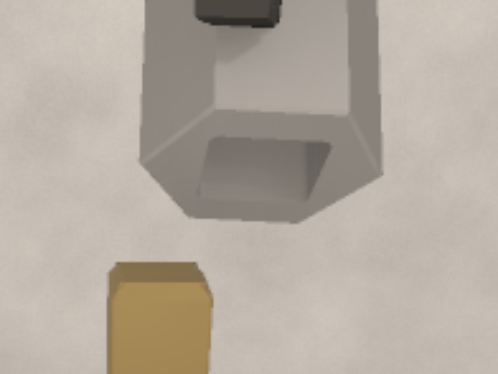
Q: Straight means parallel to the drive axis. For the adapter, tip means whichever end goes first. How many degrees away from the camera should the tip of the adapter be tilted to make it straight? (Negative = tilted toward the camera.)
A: 42°
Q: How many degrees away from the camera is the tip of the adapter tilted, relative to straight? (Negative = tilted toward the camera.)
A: -42°
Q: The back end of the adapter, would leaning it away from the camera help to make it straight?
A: No
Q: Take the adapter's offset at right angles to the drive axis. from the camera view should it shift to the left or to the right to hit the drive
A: to the left
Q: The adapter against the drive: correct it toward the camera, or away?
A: away
